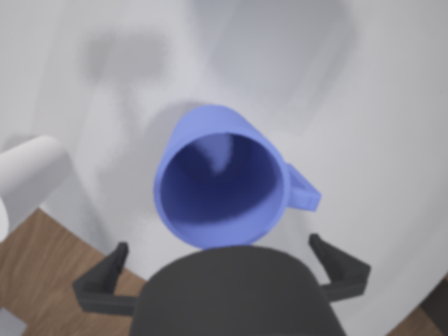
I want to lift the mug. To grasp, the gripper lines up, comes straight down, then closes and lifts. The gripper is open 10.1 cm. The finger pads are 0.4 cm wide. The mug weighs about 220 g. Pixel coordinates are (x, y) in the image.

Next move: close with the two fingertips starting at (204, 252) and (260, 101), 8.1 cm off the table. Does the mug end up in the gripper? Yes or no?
Yes
